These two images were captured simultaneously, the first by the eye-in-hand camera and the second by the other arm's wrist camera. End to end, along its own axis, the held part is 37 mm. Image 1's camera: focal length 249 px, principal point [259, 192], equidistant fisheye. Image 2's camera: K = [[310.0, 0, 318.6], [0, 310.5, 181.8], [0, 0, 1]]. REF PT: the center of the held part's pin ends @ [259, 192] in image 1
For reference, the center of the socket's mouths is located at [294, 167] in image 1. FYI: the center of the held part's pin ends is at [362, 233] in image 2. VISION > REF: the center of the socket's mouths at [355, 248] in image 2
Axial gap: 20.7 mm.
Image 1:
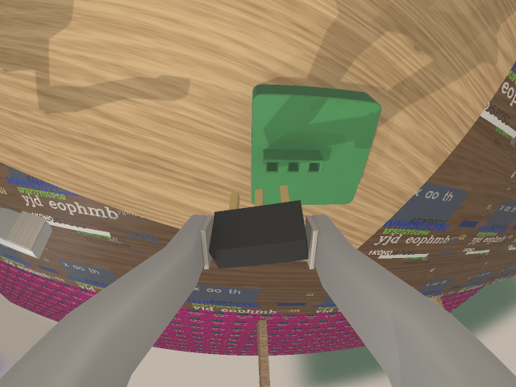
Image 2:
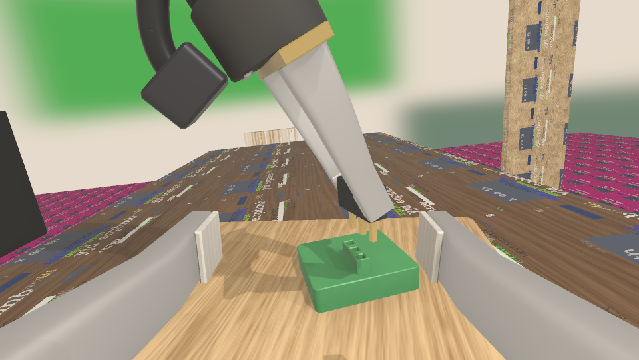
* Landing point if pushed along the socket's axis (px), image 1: [257, 167]
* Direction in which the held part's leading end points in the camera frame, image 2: [0.09, 0.95, 0.29]
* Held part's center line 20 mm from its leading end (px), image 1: [259, 223]
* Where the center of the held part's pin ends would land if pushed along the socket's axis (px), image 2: [364, 261]

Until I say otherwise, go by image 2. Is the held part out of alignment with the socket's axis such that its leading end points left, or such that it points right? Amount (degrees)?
1° left
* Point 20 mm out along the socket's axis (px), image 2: [353, 224]
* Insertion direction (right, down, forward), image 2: [0.10, 0.96, 0.25]
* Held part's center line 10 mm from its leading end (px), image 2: [361, 219]

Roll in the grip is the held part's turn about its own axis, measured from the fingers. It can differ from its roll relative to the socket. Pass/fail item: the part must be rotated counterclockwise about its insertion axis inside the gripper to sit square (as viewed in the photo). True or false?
False

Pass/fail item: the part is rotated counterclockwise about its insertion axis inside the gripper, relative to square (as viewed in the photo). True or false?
True

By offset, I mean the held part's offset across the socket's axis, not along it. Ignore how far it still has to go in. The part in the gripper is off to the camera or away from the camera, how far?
To the camera, 19.3 mm.

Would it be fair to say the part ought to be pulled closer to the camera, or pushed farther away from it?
pushed

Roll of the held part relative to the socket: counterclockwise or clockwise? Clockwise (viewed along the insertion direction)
Counterclockwise

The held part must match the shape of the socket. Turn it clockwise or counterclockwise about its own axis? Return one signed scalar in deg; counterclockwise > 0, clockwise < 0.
-13
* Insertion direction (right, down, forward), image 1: [-0.04, -0.66, 0.75]

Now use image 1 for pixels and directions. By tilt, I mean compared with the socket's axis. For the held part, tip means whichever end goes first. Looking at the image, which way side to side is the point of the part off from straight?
Right
